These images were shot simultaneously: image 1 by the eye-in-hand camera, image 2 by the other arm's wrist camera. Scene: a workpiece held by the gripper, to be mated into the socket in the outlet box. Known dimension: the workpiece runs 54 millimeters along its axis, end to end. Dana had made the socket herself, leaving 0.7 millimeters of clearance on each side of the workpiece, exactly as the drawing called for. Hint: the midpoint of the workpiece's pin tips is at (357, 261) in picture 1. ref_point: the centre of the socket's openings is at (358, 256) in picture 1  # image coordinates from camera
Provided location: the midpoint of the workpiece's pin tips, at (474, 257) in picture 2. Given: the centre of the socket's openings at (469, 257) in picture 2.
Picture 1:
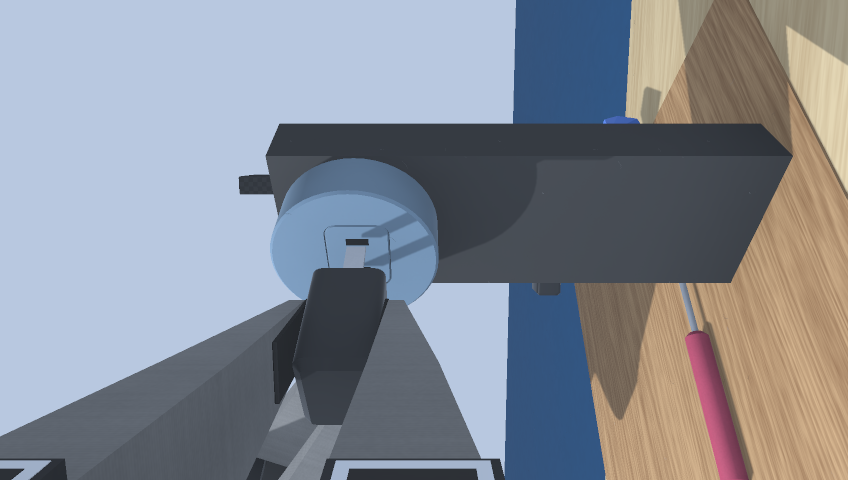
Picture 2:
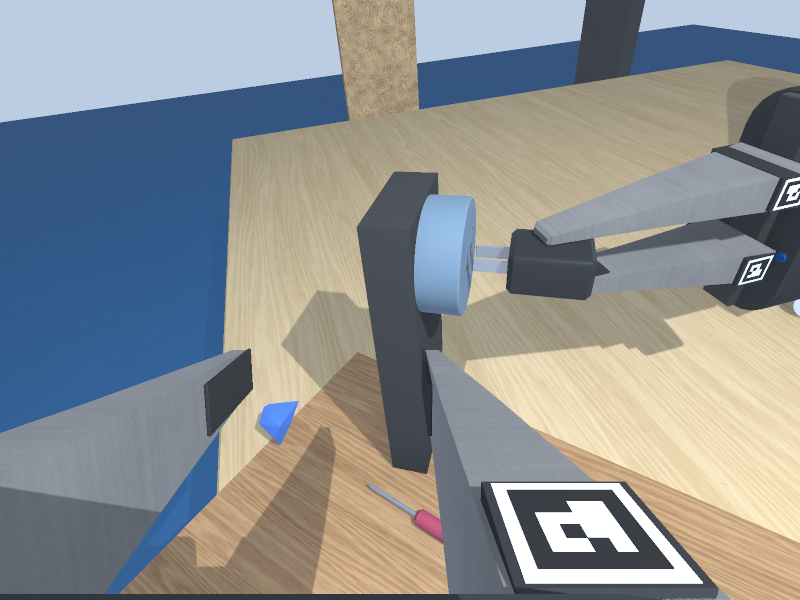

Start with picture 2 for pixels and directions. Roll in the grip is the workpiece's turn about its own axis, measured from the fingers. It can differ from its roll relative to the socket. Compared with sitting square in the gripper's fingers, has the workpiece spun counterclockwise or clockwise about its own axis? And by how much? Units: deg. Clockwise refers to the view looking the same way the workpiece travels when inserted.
0°

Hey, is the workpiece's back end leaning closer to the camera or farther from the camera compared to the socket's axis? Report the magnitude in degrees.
0°
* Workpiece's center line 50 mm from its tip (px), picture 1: (340, 385)
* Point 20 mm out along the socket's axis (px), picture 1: (352, 298)
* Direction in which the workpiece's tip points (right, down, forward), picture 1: [0.00, -0.64, 0.77]
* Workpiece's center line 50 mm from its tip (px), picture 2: (582, 265)
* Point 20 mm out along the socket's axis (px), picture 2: (510, 260)
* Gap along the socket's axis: 2.6 mm
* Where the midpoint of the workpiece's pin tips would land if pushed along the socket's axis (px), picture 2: (469, 257)
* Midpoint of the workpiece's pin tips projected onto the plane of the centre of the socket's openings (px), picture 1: (358, 256)
